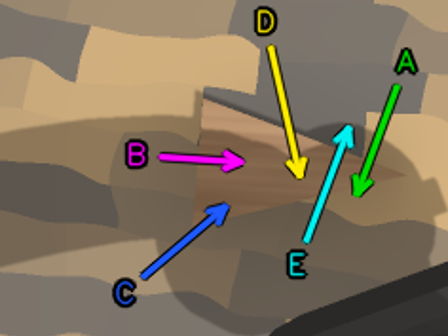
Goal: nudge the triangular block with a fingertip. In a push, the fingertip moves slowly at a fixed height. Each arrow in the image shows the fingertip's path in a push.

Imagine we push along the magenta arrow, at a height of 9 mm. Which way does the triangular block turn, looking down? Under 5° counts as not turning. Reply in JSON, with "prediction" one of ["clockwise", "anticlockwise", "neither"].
{"prediction": "neither"}
